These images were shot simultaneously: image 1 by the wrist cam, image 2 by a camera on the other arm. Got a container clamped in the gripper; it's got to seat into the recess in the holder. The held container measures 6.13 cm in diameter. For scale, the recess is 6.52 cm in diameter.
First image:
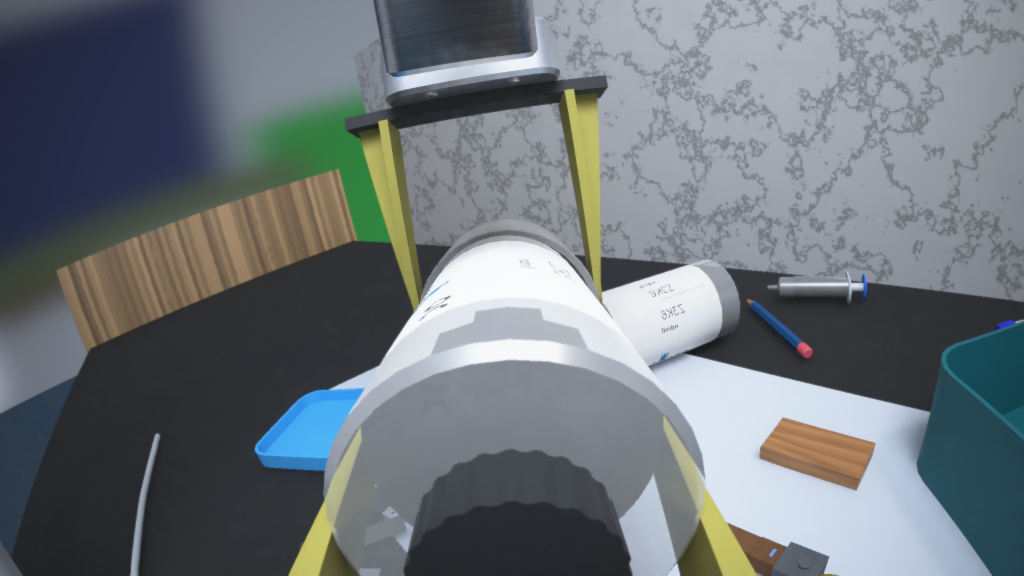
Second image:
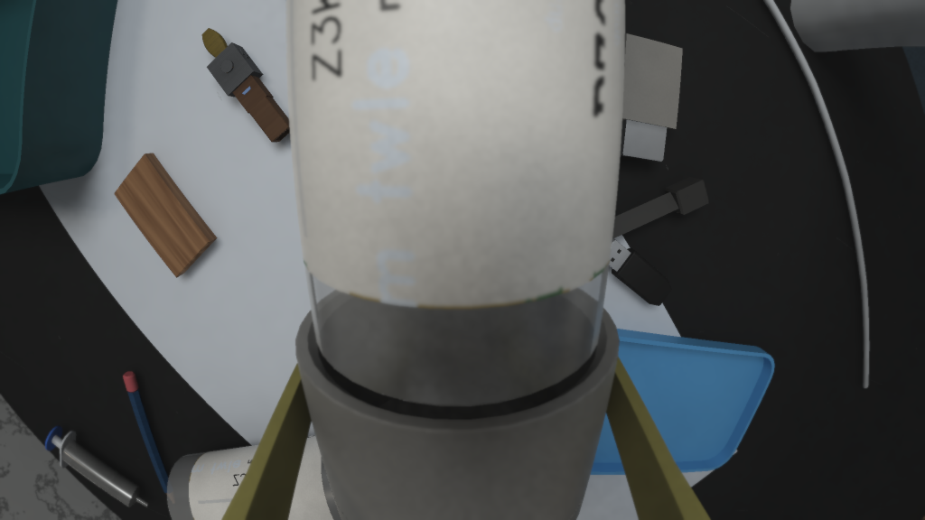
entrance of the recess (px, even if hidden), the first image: (510, 322)
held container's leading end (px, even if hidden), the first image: (508, 312)
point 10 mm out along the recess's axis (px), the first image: (510, 330)
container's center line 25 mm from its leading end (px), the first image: (508, 330)
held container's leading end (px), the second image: (457, 321)
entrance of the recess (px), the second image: (457, 319)
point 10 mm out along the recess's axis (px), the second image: (456, 280)
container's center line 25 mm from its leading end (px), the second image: (456, 211)
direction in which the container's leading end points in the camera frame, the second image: [0.00, 0.93, 0.37]
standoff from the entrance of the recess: 2.4 mm
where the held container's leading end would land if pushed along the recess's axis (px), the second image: (457, 331)
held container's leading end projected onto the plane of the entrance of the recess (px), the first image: (507, 310)

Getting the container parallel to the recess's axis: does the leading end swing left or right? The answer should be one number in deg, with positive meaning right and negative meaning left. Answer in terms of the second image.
0.0

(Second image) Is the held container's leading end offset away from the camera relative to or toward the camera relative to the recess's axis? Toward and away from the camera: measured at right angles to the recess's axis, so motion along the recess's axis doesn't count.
toward

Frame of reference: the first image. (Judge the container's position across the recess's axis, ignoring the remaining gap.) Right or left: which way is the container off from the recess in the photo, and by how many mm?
Left, 0.7 mm
